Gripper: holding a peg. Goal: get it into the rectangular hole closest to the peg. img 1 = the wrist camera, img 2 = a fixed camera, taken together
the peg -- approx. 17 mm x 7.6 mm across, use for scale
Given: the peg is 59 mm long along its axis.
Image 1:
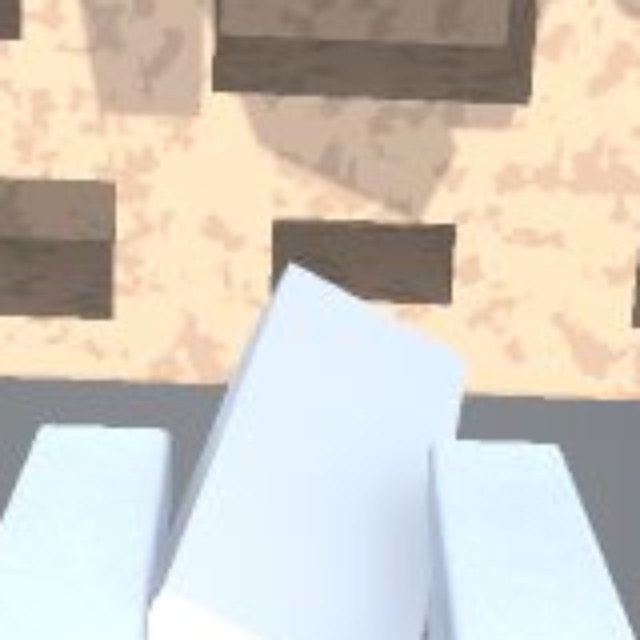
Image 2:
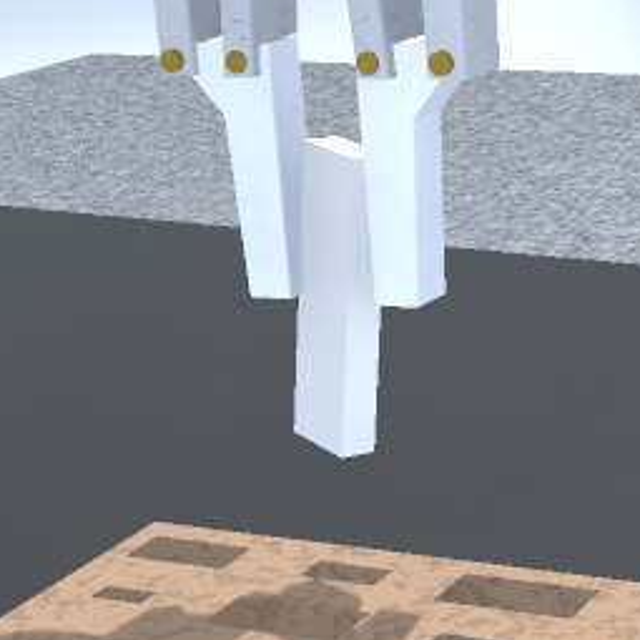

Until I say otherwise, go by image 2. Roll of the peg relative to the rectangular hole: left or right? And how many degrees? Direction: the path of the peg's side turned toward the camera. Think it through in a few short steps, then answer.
Across its leading end, its midline runs from x=317, y=444 to x=349, y=438
Matched to the rectangular hole, that would run from x=323, y=446 to x=343, y=435
So it's rolled about 25° left
Answer: left, 25 deg
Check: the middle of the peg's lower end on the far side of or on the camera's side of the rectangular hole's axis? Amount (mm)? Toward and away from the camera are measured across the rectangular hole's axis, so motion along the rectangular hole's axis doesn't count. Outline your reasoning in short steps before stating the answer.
Image 2: leading end at x=333, y=441, rectangular hole at x=346, y=573
Image 1: leading end at x=358, y=346, rectangular hole at x=362, y=261
Let g be the gap along the axis, d the offset away from image 2's camera, and s the offset to the right in image 2
s ≈ 0.4 mm
In image 2 it looks 25.9 mm out along the axis: 0.92 g + 0.38 d = 25.9
In image 1 it looks 7.1 mm out along the axis: 0.29 g + 0.87 d + 0.41 s = 7.1
Solving: g = 28.8 mm, d = -1.6 mm
Answer: camera's side, 1.6 mm
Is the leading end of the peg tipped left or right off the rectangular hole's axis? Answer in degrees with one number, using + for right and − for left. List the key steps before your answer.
Leading end at x=333, y=441
50 mm back along its center line: x=343, y=195
If it were straight, that would be at x=307, y=195
The difference has a component of 35.7 px right
At about 5.25 px/mm, that's 35.7 / 5.25 = 6.8 mm
Its rear end leans asin(6.8 / 50) = 8° that way, so its leading end points left
Answer: -8
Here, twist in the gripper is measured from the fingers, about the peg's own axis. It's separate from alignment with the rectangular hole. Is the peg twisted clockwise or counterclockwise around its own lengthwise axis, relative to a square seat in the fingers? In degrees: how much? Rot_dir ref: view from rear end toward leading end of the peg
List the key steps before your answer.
Across its leading end, its midline runs from x=317, y=444 to x=349, y=438
Square in the fingers, that would run from x=323, y=446 to x=343, y=435
So it's rolled about 25° clockwise
Answer: clockwise, 25 deg
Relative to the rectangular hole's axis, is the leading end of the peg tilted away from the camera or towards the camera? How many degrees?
away, 1 deg
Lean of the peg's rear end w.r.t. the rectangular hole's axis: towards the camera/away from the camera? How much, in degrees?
towards, 1 deg
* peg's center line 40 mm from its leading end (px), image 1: x=298, y=558
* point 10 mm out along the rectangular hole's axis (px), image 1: x=365, y=292
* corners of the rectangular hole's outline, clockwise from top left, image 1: x=273, y=216, x=456, y=224, x=450, y=305, x=270, y=298
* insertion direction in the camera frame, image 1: [-0.01, -0.39, 0.92]
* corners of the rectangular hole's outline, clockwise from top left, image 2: x=298, y=575, x=319, y=560, x=393, y=570, x=373, y=585
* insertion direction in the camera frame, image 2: [0.08, 0.96, 0.28]
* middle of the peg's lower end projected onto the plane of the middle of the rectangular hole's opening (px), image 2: x=348, y=575
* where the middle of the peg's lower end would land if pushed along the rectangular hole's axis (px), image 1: x=351, y=250
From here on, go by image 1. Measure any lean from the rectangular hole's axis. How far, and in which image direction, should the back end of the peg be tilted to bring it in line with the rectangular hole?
8° to the right
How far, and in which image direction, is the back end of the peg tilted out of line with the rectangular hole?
8° to the left
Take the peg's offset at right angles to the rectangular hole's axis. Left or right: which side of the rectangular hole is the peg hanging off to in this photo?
left
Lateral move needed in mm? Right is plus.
1.0 mm
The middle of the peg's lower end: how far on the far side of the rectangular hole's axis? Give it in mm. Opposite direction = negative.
-1.2
